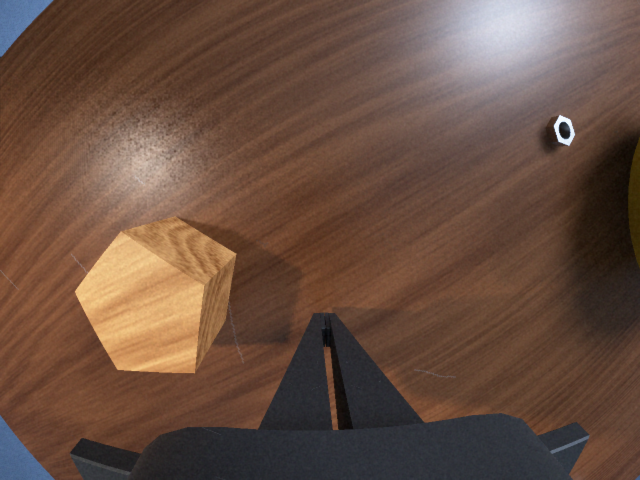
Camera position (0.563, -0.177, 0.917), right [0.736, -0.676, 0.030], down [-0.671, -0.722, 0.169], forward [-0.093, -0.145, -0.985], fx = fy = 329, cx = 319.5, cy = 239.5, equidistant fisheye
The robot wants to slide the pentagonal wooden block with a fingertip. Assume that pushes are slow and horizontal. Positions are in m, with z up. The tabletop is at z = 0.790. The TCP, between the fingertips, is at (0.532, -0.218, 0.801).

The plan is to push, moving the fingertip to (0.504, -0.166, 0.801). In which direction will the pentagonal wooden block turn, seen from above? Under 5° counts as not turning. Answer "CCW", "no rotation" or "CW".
CCW

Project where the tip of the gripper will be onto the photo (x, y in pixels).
(178, 270)

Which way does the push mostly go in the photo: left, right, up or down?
left

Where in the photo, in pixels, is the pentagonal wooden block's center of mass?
(164, 292)

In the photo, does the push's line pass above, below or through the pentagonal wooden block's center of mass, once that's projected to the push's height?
Above it
